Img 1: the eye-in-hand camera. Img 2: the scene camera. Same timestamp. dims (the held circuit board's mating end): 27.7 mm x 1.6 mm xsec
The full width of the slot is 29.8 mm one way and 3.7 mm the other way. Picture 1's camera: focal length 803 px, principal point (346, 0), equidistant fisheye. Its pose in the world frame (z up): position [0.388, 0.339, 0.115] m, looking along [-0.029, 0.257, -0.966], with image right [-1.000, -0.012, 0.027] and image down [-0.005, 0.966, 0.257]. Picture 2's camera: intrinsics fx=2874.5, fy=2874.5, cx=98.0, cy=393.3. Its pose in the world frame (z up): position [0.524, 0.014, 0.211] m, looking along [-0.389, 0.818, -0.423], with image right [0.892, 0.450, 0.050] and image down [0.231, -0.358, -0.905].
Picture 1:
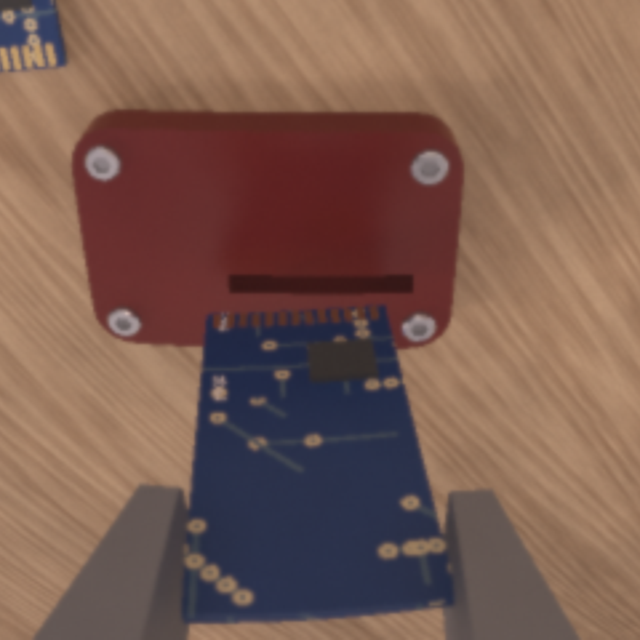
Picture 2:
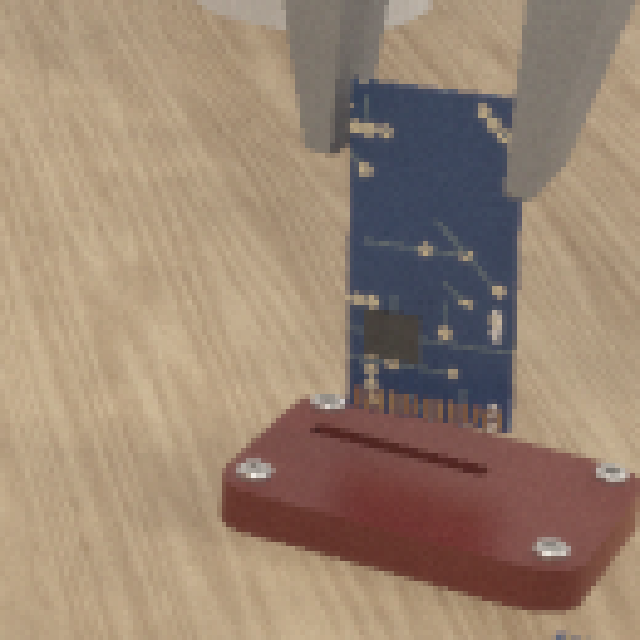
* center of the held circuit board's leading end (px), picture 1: (296, 313)
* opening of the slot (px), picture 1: (320, 285)
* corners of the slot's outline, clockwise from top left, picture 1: (227, 274), (413, 274), (412, 293), (228, 292)
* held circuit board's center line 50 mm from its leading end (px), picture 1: (316, 571)
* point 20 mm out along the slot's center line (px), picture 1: (320, 365)
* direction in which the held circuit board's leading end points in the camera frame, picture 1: [-0.09, -0.23, 0.97]
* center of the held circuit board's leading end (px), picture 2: (428, 418)
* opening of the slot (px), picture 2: (399, 449)
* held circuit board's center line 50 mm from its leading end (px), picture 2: (436, 126)
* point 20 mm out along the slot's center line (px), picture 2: (411, 337)
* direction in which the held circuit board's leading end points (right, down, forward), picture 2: [0.02, 0.91, 0.42]
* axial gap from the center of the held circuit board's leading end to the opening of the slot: 6.1 mm
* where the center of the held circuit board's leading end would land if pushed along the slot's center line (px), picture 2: (424, 452)
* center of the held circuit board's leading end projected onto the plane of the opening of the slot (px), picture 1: (297, 291)

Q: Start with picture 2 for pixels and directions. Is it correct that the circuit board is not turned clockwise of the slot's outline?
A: Yes

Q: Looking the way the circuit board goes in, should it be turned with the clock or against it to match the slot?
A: With it

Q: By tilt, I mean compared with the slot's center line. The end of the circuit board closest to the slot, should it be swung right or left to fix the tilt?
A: It should be swung left.

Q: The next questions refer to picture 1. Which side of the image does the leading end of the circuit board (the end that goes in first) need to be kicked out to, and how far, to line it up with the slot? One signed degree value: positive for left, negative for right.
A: -4°

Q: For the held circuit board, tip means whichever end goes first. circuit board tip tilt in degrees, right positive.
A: -4

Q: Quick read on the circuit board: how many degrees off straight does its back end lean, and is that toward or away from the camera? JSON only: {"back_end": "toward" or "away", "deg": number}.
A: {"back_end": "toward", "deg": 2}

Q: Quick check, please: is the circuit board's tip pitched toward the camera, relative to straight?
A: No
